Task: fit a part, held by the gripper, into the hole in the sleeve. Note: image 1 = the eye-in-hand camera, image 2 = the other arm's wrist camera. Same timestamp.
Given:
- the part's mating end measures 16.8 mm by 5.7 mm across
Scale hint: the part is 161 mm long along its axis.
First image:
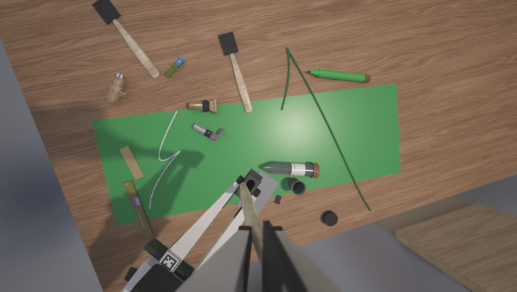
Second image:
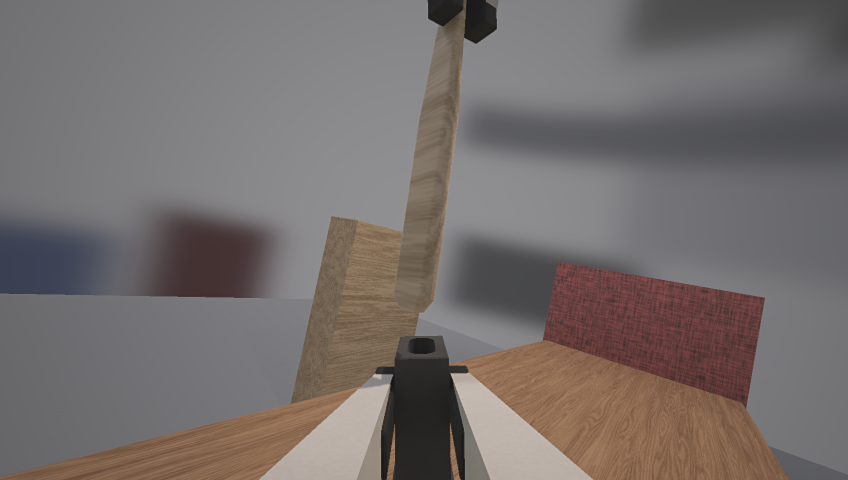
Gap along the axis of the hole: 11.0 mm
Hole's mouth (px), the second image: (421, 345)
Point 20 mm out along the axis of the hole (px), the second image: (420, 278)
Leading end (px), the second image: (411, 309)
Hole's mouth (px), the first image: (247, 188)
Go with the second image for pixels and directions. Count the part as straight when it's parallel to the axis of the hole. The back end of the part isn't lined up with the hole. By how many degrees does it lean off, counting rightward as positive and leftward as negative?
+9°
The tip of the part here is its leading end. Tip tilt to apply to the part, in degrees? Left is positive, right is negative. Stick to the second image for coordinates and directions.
-9°
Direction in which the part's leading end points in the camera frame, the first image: [-0.14, 0.00, 0.99]
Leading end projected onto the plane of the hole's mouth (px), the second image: (411, 347)
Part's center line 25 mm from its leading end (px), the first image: (244, 196)
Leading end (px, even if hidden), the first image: (242, 190)
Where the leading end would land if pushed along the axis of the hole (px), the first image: (243, 188)
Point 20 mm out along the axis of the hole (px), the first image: (246, 191)
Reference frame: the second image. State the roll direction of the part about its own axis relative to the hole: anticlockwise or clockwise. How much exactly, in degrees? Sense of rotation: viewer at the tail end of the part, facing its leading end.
Anticlockwise, 37°
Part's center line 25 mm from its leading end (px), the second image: (422, 227)
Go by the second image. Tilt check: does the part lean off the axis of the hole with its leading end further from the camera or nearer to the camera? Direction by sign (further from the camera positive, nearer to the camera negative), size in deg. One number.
-4
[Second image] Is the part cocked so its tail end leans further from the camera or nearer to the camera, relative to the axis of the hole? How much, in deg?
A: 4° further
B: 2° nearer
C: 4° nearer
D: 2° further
A
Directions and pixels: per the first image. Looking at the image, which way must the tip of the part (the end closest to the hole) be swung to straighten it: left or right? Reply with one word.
right
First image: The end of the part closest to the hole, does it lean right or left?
It leans left.
